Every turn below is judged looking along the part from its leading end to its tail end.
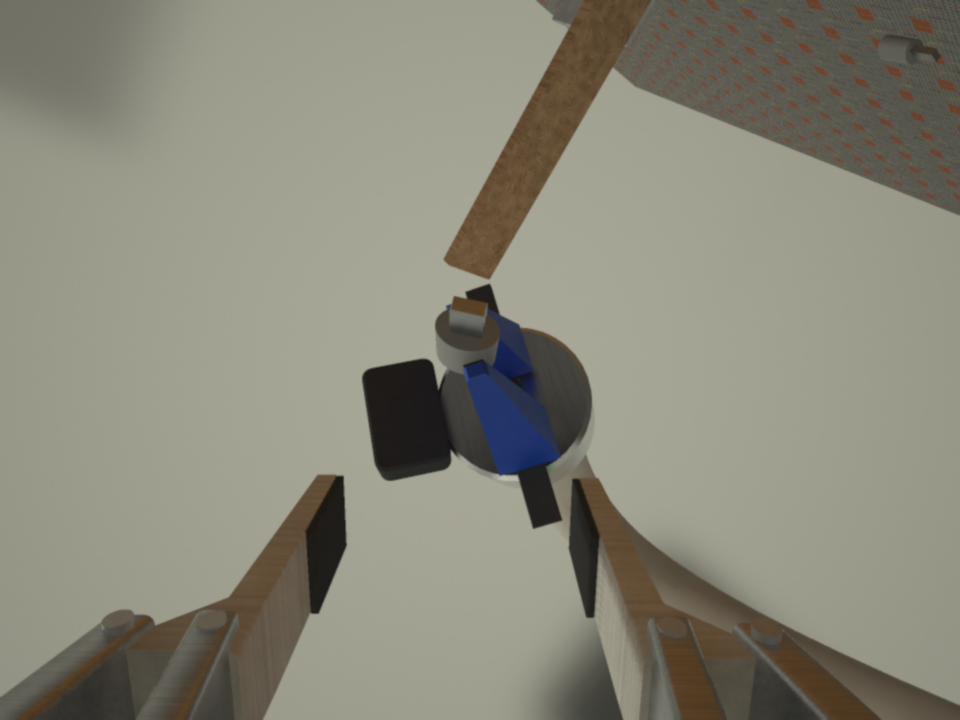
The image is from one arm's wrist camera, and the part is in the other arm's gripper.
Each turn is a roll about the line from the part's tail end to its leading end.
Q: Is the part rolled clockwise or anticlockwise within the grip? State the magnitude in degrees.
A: Clockwise, 28 degrees
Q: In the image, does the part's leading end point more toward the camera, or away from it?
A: Toward
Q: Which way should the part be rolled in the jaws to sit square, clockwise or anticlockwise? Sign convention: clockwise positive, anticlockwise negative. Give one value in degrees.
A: -28
